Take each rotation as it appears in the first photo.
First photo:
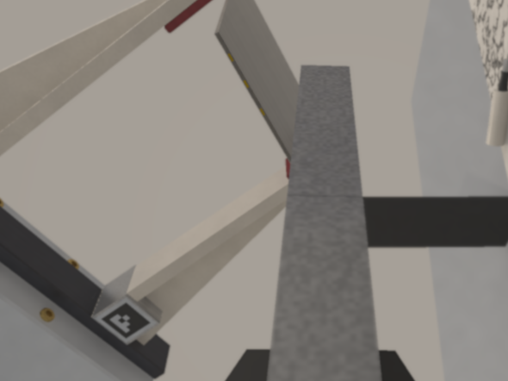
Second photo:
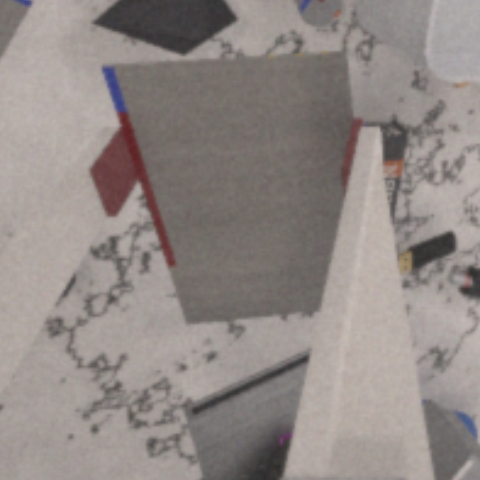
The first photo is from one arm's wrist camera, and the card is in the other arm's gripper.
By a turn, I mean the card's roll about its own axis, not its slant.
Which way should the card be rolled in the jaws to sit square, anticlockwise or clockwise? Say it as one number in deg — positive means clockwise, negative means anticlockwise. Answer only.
-8.2
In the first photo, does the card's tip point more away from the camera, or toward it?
Toward
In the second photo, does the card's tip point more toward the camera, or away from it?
Away
